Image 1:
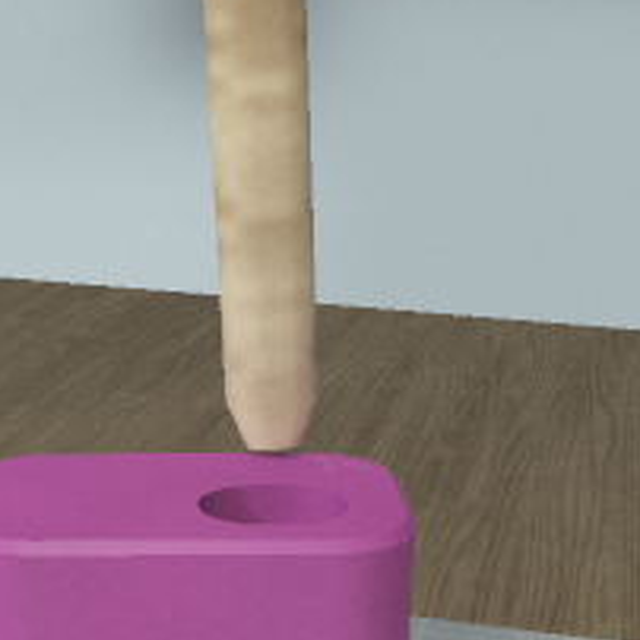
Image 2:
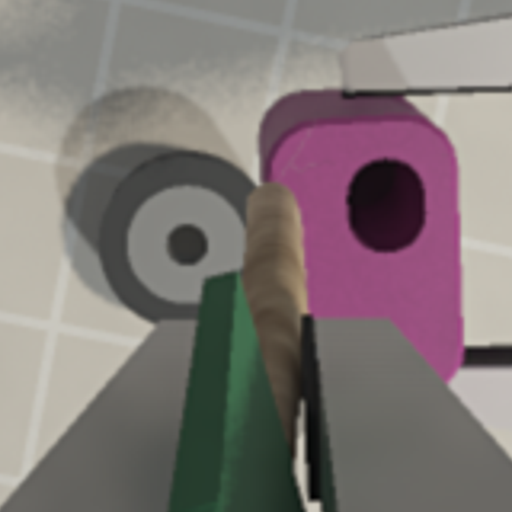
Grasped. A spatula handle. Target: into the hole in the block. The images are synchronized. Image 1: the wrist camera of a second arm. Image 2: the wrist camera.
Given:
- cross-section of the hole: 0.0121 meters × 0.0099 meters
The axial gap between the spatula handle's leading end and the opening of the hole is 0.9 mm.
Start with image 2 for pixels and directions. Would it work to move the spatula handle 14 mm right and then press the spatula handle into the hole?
No. Swing the spatula handle's tail end 4 degrees toward the top of the picture, pivoting on its leading end. Twist it 12 degrees clockwise, as seen from its tail end. Then make that move, and slide it straight in.
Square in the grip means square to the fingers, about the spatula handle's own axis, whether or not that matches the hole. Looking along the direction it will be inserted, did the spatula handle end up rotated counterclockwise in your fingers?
Yes
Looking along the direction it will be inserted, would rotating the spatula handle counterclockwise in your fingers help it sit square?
No
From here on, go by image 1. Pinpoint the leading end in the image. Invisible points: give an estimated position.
(274, 444)
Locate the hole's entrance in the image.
(273, 504)
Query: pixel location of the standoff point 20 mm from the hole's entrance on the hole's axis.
(278, 248)
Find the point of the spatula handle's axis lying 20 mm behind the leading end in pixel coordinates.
(264, 208)
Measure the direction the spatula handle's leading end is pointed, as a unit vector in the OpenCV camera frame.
[0.06, 0.92, 0.39]
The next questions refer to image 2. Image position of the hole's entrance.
(386, 205)
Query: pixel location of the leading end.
(274, 206)
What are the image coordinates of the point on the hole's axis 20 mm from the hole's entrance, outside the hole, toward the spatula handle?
(404, 236)
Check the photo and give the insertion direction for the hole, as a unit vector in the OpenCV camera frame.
[-0.04, -0.20, 0.98]
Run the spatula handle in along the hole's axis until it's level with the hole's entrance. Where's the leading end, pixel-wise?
(274, 205)
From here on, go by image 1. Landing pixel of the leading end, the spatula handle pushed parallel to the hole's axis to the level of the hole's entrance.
(274, 454)
